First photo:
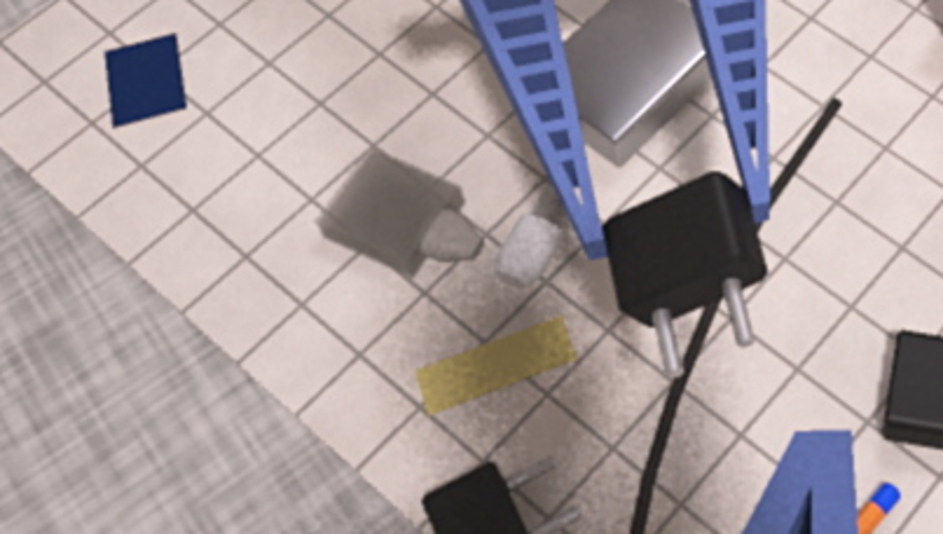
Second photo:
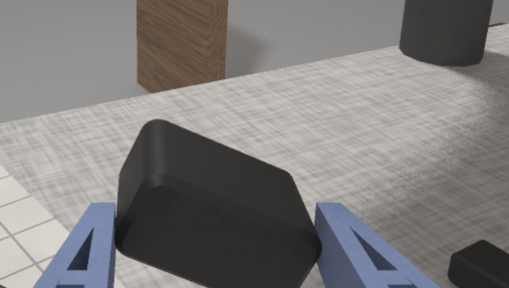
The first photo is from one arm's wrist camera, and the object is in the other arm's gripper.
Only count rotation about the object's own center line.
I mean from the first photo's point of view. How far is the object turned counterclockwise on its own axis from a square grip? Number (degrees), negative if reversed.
+24
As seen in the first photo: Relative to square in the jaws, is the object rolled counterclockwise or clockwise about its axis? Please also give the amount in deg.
Counterclockwise, 24°
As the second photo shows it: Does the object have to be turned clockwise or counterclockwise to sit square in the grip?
Counterclockwise
